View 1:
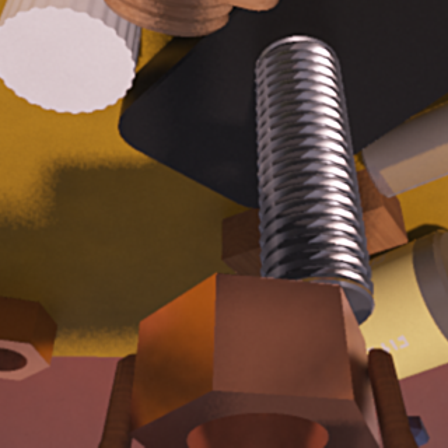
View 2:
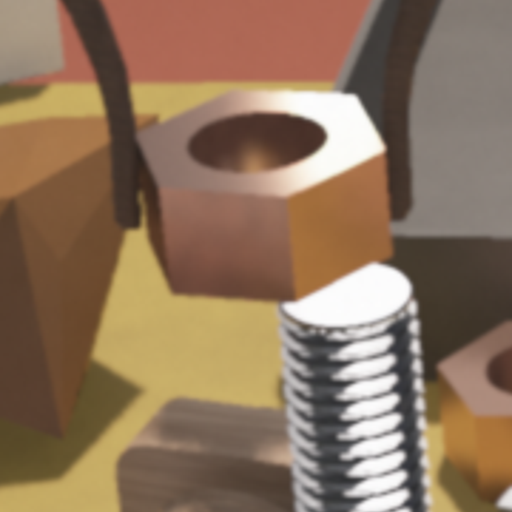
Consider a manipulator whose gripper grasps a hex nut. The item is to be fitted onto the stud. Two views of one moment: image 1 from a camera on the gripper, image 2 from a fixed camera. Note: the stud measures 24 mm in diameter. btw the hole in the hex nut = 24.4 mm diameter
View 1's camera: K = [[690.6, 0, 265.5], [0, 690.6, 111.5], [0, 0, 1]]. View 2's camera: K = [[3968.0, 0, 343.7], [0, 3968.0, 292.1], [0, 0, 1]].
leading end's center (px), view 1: (255, 330)
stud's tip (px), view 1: (319, 312)
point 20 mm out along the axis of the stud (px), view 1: (327, 411)
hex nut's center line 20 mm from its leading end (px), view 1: (257, 438)
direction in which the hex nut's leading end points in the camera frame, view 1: [-0.03, -0.71, 0.70]
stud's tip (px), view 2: (345, 293)
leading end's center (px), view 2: (268, 248)
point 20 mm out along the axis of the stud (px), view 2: (335, 188)
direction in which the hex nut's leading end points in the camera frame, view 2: [0.08, 0.88, 0.46]
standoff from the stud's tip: 6 mm
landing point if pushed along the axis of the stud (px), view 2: (271, 281)
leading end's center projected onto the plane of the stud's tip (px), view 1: (255, 300)
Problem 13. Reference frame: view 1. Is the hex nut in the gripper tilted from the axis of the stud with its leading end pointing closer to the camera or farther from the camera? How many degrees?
0°
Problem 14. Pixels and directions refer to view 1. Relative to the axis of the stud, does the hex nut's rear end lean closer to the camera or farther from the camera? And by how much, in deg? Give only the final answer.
0°
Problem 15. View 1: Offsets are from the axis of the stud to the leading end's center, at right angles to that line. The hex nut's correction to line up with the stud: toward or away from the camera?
Away
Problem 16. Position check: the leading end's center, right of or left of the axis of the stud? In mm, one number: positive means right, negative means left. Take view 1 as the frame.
-13
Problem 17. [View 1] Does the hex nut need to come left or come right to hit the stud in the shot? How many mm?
Right, 13 mm
